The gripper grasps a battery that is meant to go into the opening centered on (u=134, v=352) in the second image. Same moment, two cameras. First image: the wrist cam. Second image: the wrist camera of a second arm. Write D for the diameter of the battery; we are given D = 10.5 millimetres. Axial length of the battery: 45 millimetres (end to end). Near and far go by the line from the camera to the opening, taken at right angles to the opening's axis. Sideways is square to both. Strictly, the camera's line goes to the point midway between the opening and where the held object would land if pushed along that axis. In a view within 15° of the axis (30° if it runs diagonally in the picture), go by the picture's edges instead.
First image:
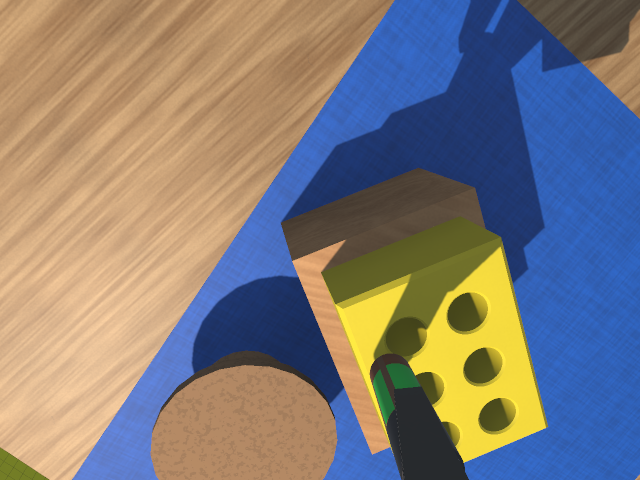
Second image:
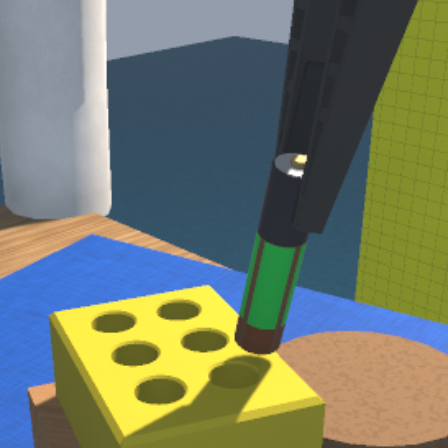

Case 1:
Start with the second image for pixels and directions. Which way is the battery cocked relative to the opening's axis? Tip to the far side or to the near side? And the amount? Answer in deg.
Far side, 10 degrees

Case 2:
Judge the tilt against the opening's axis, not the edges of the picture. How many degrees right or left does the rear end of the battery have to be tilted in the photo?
8° left.

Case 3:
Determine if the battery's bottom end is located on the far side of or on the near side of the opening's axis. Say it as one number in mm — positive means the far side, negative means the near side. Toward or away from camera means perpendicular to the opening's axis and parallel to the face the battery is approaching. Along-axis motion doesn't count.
-2.8

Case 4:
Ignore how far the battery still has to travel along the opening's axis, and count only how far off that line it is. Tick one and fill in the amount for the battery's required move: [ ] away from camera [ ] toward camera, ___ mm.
Away from camera, 2.8 mm
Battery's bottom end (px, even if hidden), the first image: (390, 372)
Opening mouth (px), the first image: (484, 366)
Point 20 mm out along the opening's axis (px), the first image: (525, 411)
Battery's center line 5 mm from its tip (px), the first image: (393, 380)
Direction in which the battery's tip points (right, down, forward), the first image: [-0.01, -0.11, 0.99]
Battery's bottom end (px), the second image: (256, 341)
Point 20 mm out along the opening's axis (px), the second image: (131, 274)
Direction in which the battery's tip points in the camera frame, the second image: [-0.09, 0.75, 0.65]
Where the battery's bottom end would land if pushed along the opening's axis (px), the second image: (256, 358)
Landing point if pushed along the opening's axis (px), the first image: (385, 363)

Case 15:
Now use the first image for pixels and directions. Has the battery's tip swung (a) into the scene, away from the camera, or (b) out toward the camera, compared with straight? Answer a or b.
a

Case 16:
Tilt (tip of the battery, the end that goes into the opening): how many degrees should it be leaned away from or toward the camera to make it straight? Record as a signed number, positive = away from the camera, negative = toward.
-13°
